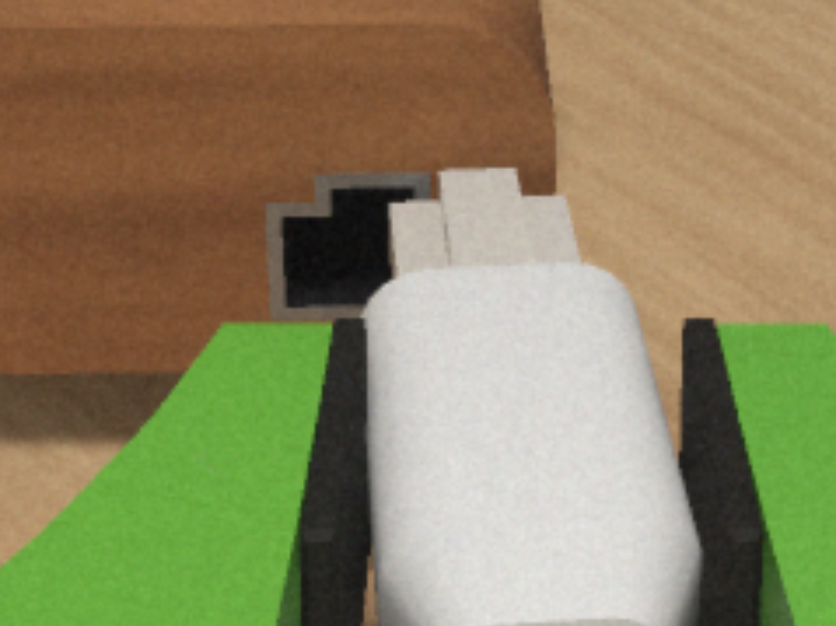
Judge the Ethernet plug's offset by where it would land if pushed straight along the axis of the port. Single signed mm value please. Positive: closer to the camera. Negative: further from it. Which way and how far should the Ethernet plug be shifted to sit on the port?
-2
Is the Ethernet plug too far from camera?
No
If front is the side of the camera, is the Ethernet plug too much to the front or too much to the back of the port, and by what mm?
Too much to the front, 2 mm.
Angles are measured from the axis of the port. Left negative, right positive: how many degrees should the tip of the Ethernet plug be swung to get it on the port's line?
2.9°
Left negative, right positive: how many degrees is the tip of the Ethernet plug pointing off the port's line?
-2.9°
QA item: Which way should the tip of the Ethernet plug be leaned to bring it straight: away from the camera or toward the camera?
The tip should be leaned 2.3° toward the camera.
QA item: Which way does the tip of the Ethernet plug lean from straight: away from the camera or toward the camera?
The tip leans 2.3° away from the camera.
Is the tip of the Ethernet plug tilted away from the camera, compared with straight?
Yes
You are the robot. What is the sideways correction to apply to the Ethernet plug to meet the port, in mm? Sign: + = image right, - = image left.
-7 mm
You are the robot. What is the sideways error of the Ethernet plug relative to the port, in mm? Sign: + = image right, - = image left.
+7 mm
